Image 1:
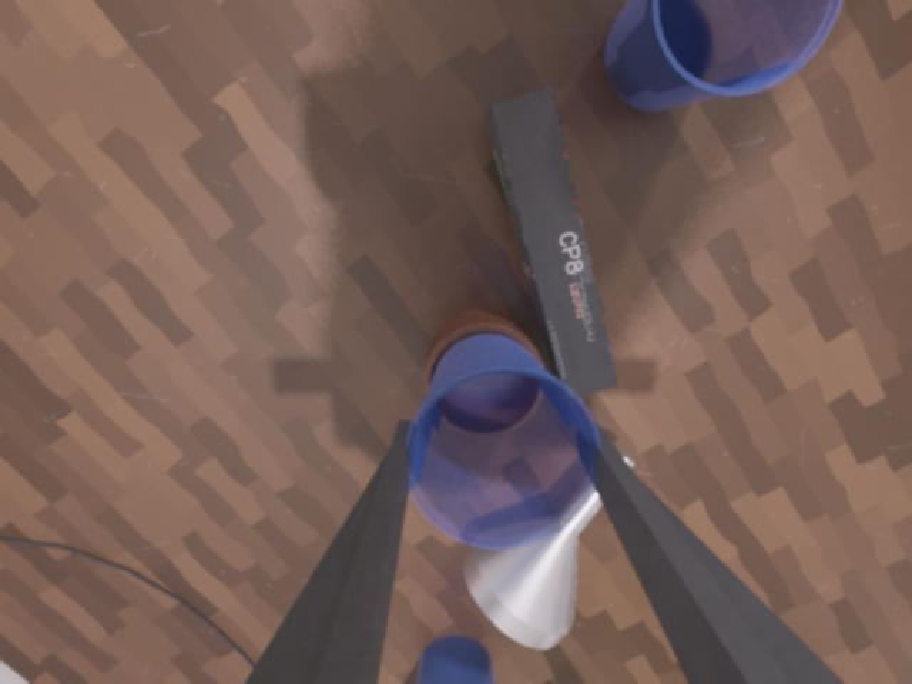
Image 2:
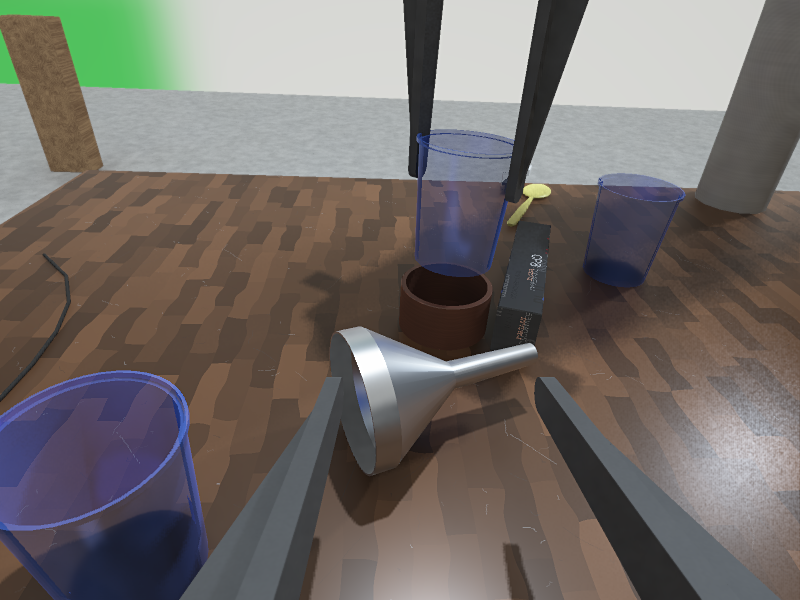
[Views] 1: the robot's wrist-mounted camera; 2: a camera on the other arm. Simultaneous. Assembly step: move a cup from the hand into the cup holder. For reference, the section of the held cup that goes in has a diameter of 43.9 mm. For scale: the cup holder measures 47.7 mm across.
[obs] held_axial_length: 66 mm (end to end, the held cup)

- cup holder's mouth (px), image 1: [484, 383]
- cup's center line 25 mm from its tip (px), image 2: [458, 217]
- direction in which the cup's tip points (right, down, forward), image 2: [-0.08, 0.86, 0.50]
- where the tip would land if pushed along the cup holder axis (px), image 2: [450, 280]
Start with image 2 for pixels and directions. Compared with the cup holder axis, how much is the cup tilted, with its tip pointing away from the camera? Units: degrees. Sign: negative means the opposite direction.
-3
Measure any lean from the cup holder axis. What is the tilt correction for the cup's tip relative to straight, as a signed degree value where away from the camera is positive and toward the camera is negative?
+3°
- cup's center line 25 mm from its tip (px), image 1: [491, 409]
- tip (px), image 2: [452, 259]
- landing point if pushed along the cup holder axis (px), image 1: [485, 375]
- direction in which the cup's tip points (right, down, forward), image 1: [0.00, -0.22, 0.98]
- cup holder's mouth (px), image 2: [446, 283]
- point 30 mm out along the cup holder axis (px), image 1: [489, 413]
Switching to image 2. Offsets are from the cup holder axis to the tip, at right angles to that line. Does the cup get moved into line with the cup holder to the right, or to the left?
left
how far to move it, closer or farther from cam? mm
closer, 3.6 mm
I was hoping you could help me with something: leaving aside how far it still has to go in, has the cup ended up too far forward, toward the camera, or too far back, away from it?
back
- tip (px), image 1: [487, 387]
